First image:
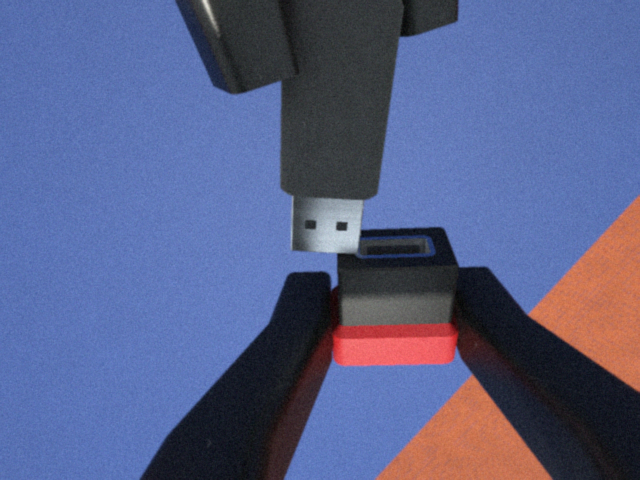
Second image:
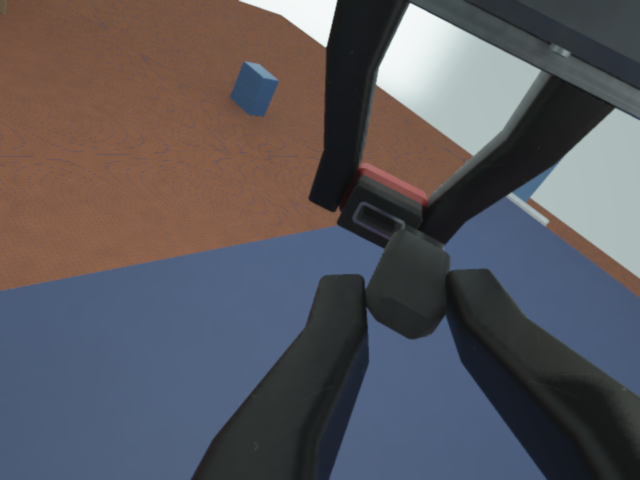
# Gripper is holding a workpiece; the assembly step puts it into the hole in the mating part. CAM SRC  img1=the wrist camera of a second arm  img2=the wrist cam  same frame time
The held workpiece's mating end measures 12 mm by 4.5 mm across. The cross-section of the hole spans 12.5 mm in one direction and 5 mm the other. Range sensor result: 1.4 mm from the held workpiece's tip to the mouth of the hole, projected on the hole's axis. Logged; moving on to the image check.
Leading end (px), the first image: (324, 246)
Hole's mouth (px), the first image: (393, 246)
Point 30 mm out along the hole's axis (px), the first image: (401, 78)
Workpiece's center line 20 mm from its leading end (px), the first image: (332, 140)
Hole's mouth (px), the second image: (378, 221)
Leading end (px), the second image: (421, 240)
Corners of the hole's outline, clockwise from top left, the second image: (362, 204), (402, 224), (394, 239), (354, 219)
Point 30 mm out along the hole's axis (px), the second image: (369, 266)
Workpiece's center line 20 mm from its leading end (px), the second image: (413, 267)
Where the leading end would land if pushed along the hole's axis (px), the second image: (421, 238)
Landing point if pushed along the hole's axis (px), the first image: (324, 252)
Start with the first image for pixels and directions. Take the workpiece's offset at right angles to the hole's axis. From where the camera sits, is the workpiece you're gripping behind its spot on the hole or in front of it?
In front
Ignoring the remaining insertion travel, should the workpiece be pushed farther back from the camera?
Yes.
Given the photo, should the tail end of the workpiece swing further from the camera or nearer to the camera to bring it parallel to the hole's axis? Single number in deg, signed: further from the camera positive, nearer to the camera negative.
-1
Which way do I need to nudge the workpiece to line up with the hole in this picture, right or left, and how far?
Right, 12.6 mm
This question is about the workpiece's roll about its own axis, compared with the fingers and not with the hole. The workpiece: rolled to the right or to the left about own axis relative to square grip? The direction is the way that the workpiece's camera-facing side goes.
Left
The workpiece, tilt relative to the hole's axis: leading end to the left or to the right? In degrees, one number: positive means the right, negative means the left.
-6
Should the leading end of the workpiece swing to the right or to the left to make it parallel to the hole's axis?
Right
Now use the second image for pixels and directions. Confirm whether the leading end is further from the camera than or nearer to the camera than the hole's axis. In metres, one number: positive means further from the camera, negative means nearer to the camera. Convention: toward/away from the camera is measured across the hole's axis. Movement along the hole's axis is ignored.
0.0042
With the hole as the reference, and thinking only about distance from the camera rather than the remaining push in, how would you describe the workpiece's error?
Further from the camera than the target
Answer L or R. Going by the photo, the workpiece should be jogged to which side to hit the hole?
L
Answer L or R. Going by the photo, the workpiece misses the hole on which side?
R
